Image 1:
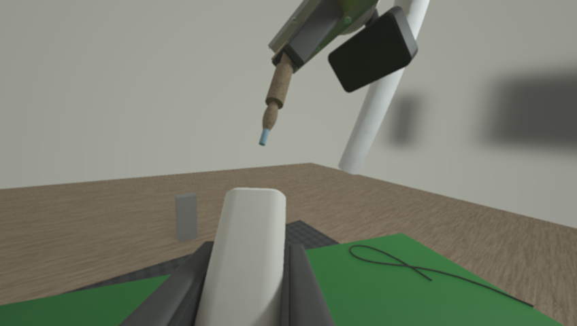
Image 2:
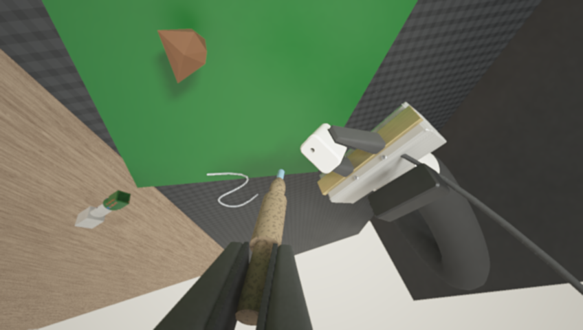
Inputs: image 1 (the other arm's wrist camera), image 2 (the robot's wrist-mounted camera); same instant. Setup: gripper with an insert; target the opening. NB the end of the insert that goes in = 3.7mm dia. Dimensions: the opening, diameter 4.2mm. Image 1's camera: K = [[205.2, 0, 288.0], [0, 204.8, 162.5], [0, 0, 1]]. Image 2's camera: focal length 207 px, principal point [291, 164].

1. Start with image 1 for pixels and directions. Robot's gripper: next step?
Swing the insert's back end 7.9 degrees to the left and 16.7 degrees further from the camera, pivoting on its tip. Move the insert 2.2 mm to the right and 6.2 mm nearer to the camera. Then guide it straight in.
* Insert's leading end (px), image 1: [261, 144]
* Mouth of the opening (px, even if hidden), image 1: [257, 213]
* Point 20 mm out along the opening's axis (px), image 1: [262, 172]
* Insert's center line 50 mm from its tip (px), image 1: [282, 75]
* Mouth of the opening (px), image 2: [312, 150]
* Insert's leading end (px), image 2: [281, 172]
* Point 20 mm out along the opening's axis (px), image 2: [303, 160]
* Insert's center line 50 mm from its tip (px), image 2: [267, 237]
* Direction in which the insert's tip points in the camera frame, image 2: [0.06, -0.46, 0.89]
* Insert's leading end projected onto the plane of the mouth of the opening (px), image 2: [304, 147]
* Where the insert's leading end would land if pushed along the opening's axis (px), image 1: [251, 219]

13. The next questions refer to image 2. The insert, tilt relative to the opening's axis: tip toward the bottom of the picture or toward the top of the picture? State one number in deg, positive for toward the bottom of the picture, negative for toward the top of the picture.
-1.2
